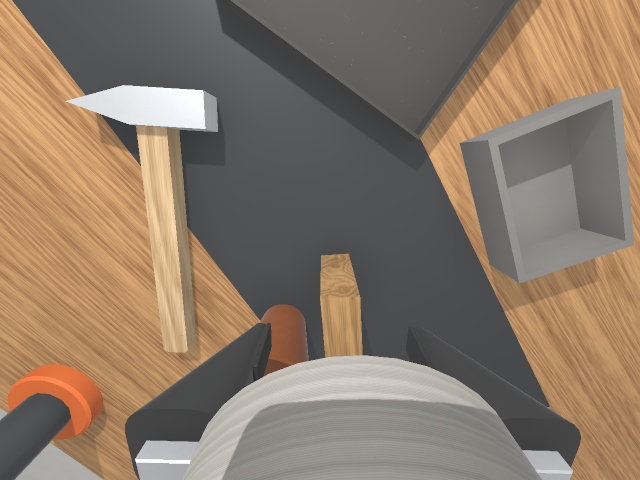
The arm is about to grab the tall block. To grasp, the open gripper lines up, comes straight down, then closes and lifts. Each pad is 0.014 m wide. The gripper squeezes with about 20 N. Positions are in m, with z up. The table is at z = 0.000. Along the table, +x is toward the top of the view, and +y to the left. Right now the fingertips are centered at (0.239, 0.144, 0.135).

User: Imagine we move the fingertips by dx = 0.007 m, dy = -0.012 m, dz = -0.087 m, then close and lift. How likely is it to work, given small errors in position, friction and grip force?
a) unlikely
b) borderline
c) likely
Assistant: a

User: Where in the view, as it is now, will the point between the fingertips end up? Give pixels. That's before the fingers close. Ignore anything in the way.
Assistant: (348, 260)

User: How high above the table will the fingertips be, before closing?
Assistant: 0.048 m

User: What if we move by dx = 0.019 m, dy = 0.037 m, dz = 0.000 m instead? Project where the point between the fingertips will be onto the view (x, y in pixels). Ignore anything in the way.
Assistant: (261, 300)

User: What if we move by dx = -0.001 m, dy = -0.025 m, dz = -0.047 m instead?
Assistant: (372, 293)

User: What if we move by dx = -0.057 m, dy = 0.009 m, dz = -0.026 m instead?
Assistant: (321, 386)

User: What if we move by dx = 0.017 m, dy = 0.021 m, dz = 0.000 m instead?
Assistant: (296, 305)

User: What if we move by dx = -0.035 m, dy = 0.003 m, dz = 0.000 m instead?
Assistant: (332, 393)

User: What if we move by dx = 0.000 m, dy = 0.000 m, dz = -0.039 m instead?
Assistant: (335, 297)

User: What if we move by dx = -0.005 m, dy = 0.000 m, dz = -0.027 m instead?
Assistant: (336, 314)

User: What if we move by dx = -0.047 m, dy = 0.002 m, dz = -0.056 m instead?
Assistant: (331, 344)
